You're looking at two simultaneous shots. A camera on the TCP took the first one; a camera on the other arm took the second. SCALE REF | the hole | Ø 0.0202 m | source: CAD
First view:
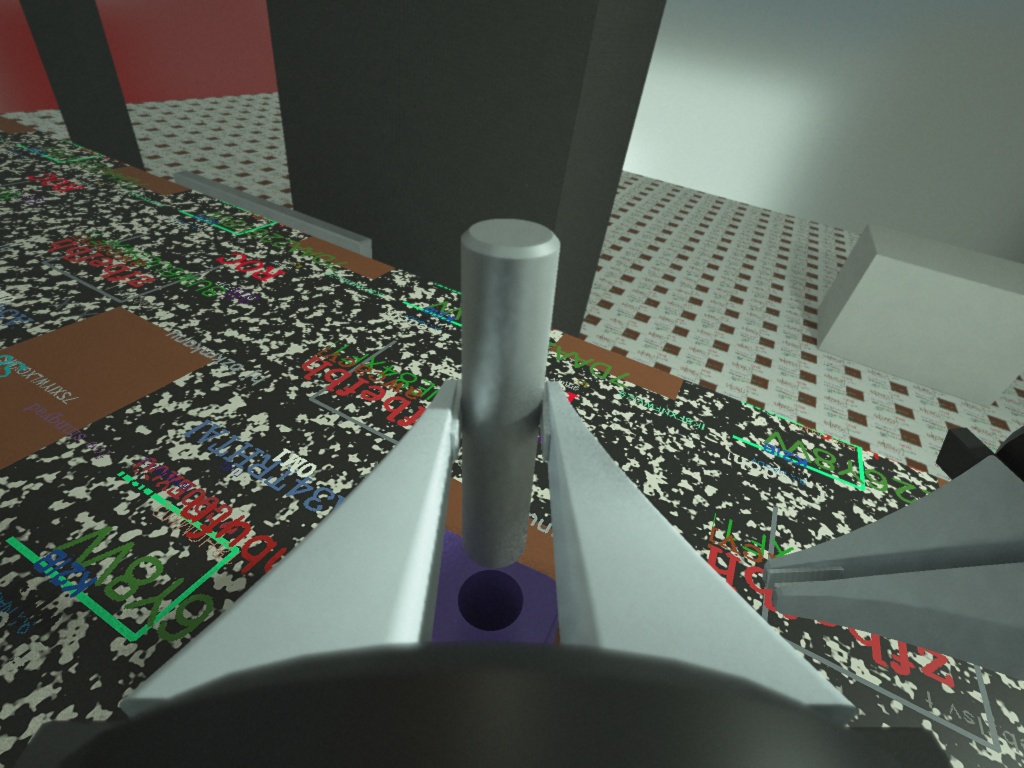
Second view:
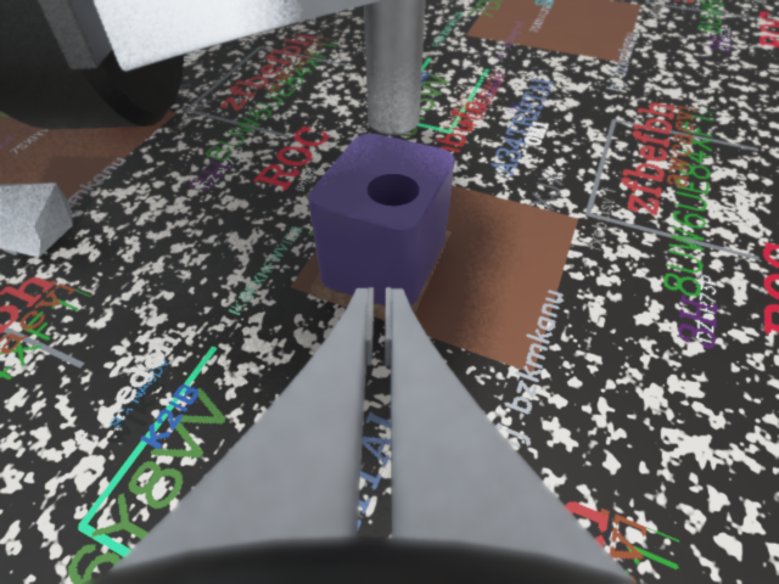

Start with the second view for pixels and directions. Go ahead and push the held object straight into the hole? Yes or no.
Yes. It's lined up and straight, so guide it straight in.
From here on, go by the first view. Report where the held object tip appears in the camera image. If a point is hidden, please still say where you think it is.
(494, 543)
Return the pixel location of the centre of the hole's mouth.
(490, 598)
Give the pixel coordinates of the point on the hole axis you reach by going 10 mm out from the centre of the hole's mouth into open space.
(491, 579)
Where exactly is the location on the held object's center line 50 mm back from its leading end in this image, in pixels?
(501, 399)
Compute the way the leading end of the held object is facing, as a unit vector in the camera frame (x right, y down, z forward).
[-0.06, 0.81, 0.58]
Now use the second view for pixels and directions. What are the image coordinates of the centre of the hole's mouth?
(393, 189)
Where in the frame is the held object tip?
(393, 123)
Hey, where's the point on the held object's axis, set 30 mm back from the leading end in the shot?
(394, 28)
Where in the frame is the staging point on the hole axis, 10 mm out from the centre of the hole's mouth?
(393, 167)
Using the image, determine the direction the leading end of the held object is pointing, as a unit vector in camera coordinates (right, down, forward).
[0.00, 0.66, 0.75]
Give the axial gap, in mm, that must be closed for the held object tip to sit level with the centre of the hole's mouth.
27 mm
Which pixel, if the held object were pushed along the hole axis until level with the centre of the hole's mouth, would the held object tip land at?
(393, 189)
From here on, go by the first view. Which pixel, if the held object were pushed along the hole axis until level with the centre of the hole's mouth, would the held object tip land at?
(490, 599)
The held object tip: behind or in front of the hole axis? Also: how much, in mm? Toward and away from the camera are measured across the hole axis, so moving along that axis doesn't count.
0 mm
